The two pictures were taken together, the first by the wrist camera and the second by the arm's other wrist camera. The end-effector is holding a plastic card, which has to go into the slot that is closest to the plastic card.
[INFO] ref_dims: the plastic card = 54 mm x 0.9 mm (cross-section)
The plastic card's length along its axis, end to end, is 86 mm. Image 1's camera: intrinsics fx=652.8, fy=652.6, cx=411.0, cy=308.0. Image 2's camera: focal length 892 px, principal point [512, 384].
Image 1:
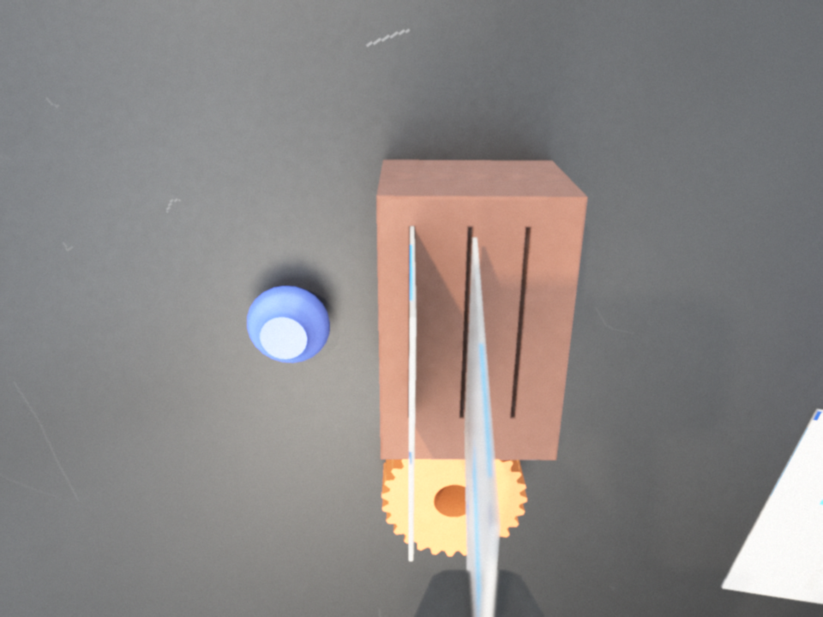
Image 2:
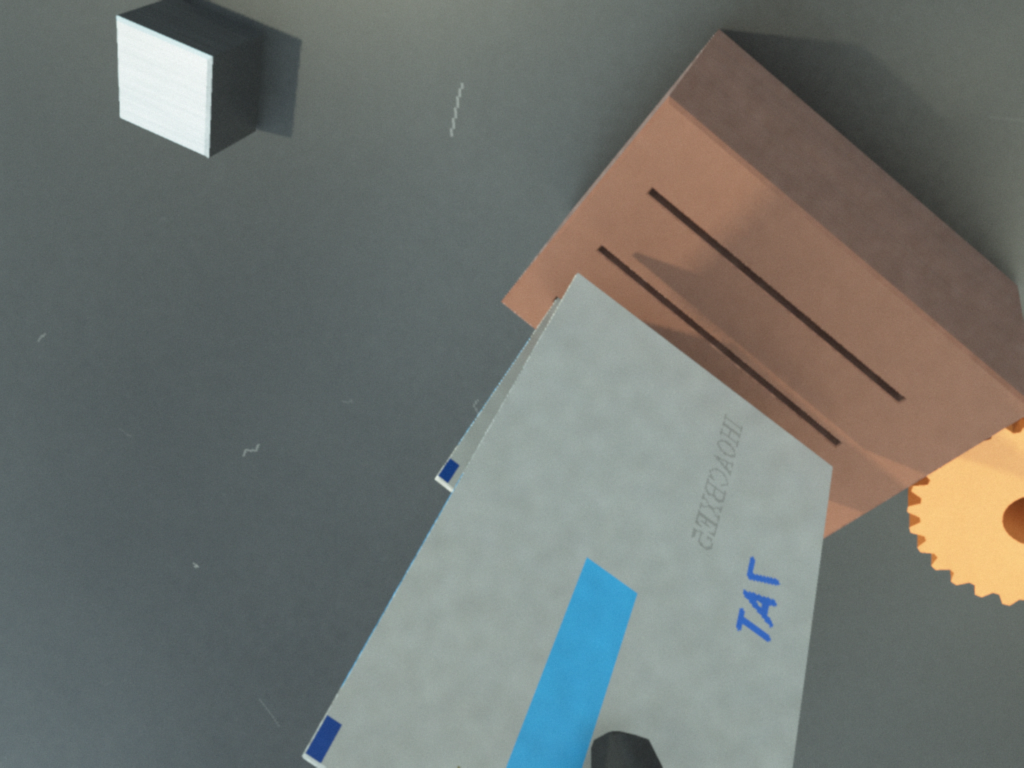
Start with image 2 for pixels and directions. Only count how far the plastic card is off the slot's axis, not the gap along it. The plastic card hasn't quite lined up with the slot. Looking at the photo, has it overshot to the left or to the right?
It has overshot to the left.
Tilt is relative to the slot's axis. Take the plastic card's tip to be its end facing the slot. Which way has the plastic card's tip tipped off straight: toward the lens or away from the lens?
Toward the lens, by 4°.
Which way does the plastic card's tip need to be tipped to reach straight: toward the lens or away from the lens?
Away from the lens, by 4°.
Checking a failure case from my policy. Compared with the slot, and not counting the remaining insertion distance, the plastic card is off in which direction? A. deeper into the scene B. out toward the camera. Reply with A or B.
B
